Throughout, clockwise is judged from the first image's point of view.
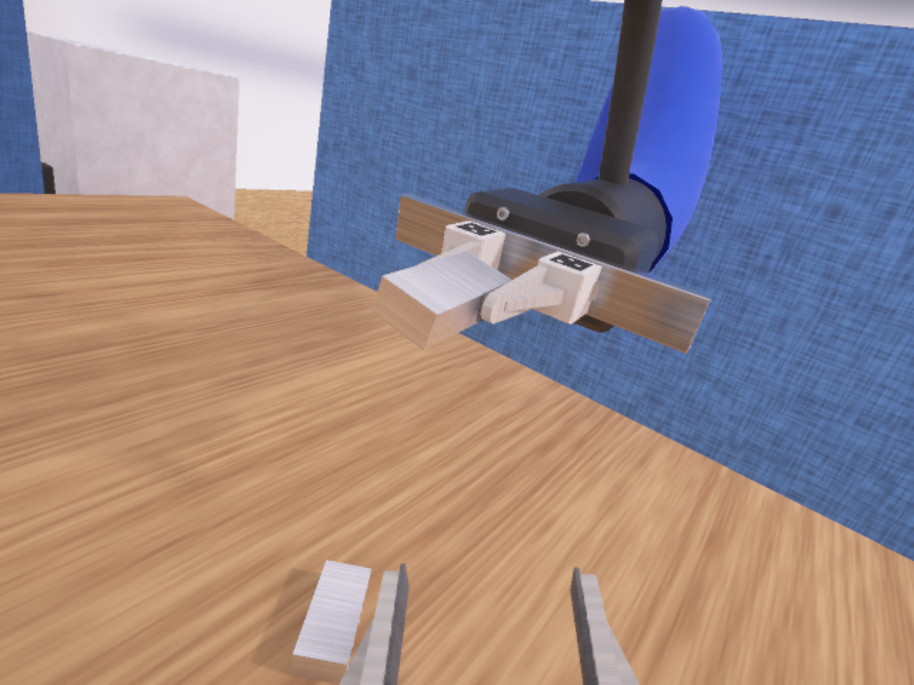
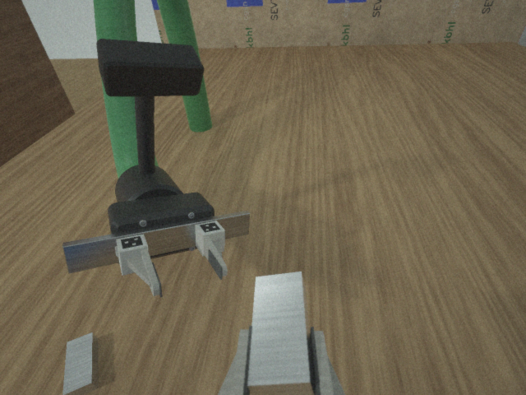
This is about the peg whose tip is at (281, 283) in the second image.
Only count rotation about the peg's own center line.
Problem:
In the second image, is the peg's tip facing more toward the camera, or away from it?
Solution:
away

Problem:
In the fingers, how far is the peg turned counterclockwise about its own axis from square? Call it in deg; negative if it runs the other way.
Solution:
-11
